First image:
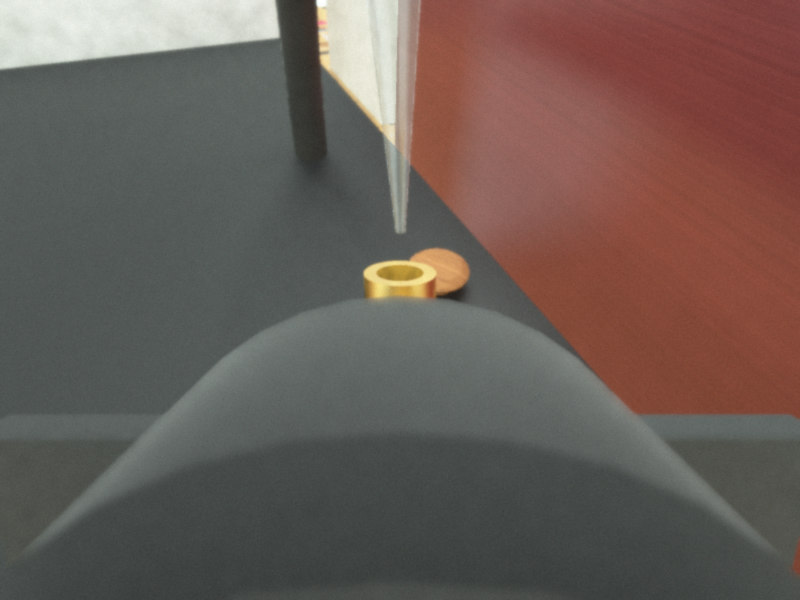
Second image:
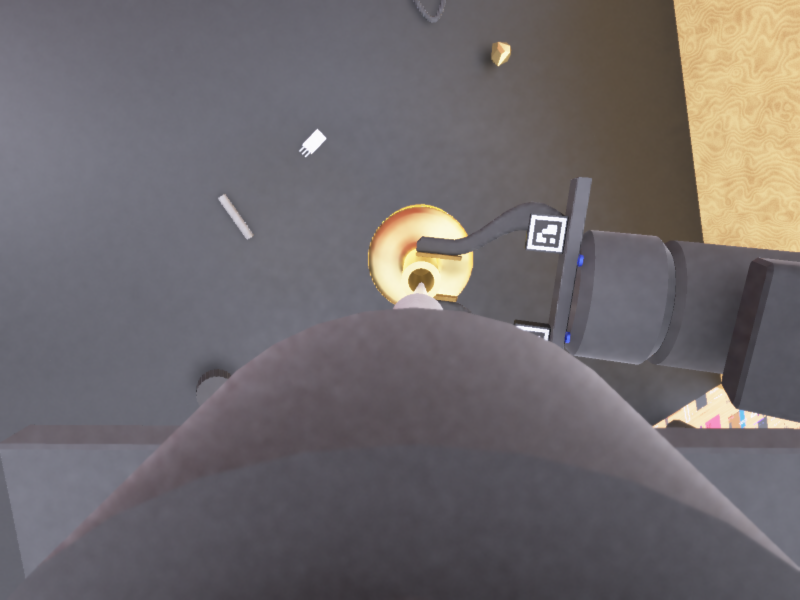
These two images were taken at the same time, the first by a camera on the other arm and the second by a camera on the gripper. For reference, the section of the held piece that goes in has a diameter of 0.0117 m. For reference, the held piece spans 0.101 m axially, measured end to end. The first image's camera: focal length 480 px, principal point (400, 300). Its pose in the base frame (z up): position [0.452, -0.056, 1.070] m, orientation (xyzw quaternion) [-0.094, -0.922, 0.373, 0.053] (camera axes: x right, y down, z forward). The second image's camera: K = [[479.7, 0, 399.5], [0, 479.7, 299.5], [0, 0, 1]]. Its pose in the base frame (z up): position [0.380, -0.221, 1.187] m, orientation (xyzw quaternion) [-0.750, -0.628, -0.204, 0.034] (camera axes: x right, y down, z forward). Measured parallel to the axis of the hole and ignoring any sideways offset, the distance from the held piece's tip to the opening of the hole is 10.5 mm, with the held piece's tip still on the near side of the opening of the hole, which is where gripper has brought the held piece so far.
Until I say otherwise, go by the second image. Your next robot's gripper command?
It's lined up and straight, so push it straight in.
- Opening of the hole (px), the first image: (400, 272)
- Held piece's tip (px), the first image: (400, 232)
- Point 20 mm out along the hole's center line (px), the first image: (400, 193)
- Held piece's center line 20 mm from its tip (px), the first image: (397, 146)
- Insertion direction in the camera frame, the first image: [0.00, 0.92, 0.40]
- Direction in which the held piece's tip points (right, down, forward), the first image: [0.03, 0.93, 0.37]
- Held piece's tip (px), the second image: (421, 285)
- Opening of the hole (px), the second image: (421, 281)
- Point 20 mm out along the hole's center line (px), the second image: (421, 289)
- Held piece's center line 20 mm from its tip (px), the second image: (420, 296)
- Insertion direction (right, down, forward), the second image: [0.04, -0.22, 0.98]
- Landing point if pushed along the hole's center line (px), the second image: (421, 281)
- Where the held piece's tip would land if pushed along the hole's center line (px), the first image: (400, 272)
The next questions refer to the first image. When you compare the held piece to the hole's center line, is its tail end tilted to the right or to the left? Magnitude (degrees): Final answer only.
2° left
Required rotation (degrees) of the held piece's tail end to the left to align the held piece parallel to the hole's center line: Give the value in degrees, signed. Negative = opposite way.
-2
